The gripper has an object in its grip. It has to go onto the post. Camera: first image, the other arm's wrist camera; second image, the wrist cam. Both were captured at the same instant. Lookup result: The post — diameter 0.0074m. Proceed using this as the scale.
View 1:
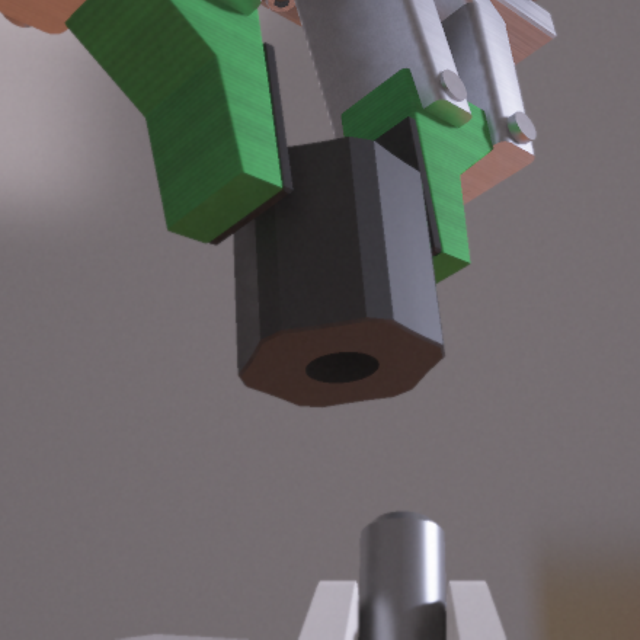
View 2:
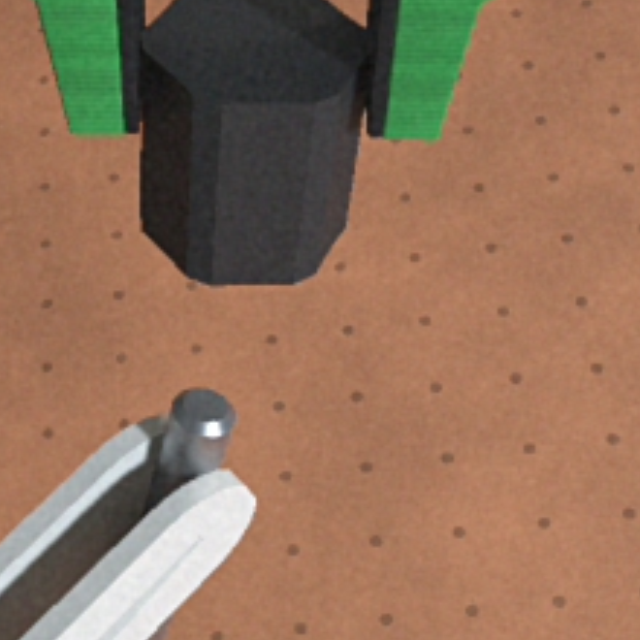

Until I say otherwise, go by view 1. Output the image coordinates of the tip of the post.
(402, 523)

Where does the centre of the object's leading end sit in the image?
(342, 367)

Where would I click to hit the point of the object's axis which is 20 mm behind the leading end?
(328, 206)

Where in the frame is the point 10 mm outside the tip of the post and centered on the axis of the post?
(402, 423)

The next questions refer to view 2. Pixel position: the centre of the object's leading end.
(242, 223)

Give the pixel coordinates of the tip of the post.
(205, 405)

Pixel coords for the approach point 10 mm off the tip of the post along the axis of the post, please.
(224, 342)

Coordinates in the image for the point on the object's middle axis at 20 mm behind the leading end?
(256, 56)

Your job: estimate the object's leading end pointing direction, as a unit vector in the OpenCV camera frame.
[-0.04, 0.64, 0.76]

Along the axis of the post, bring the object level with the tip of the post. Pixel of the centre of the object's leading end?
(206, 351)

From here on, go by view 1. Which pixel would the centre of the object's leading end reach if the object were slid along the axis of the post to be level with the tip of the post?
(335, 547)

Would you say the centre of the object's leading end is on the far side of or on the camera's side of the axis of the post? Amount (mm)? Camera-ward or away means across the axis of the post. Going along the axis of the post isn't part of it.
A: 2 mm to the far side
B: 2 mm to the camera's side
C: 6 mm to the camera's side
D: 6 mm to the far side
D

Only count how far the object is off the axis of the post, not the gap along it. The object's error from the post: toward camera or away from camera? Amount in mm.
Away from camera, 6 mm.

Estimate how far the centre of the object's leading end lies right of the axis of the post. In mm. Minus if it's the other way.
-6

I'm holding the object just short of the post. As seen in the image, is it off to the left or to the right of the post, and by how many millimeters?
To the left, 6 mm

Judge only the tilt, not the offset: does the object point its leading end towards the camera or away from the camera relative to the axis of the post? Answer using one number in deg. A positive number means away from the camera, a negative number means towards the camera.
7

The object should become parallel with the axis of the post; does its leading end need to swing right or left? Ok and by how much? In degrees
Left, 6°

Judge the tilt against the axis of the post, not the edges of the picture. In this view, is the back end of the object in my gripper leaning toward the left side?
Yes
